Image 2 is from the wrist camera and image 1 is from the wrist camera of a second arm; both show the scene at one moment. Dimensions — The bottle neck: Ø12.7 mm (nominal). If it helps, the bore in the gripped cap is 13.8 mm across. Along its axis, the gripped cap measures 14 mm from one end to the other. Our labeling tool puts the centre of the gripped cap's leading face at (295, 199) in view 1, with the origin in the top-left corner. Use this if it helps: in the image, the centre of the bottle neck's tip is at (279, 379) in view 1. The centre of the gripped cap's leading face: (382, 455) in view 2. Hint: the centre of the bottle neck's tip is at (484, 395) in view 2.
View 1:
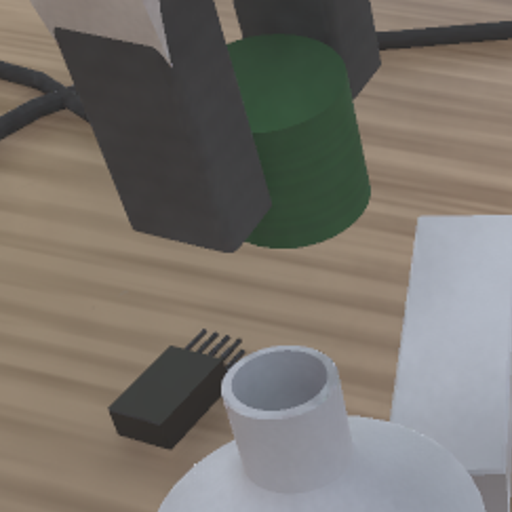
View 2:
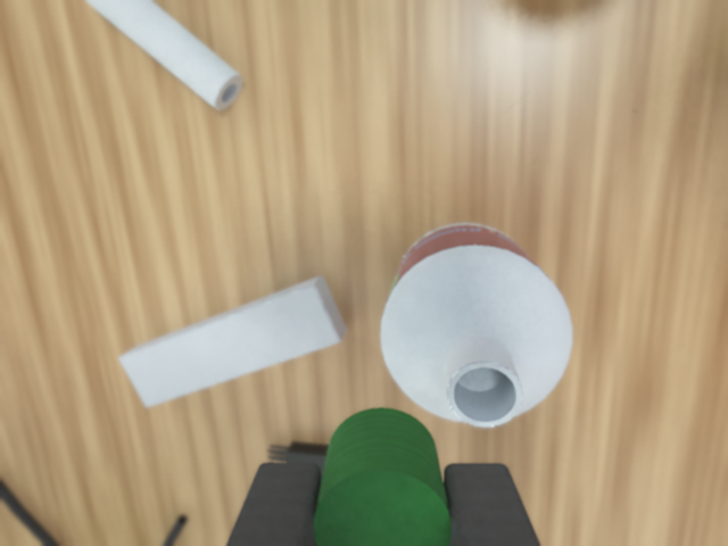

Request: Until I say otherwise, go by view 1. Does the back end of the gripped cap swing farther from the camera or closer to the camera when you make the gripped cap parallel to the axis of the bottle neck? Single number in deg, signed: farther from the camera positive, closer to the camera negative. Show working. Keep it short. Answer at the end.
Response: If it were straight, the gripped cap would be seen about 60° from end-on
It's seen about 54° from end-on
Its back end leans 60 - 54 = 6° closer to the camera, so its leading end points farther from the camera
So: 6
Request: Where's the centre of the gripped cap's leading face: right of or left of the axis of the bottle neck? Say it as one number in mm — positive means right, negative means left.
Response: 6.0
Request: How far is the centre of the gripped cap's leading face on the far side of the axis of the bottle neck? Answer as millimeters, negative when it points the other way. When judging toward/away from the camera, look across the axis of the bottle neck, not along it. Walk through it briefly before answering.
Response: View 1: leading end at (295, 199), bottle neck at (279, 379)
View 2: leading end at (382, 455), bottle neck at (484, 395)
Let g be the gap along the axis, d the offset away from view 1's camera, and s the offset to the right in view 1
s ≈ 6.0 mm
In view 1 it looks 18.6 mm out along the axis: 0.8 g + 0.6 d - 0.02 s = 18.6
In view 2 it looks -16.9 mm across the axis (right is positive): -0.91 d - 0.41 s = -16.9
Solving: g = 11.5 mm, d = 15.9 mm
So: 15.9
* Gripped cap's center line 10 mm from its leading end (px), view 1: (273, 119)
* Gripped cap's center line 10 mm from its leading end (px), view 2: (382, 504)
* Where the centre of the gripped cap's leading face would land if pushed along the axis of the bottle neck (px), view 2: (389, 413)
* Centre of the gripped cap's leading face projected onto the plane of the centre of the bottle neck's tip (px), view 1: (313, 287)
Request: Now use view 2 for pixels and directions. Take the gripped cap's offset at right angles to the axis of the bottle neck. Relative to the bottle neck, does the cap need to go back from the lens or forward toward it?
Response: Forward toward the lens, 4.5 mm.
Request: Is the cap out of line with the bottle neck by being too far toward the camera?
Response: No
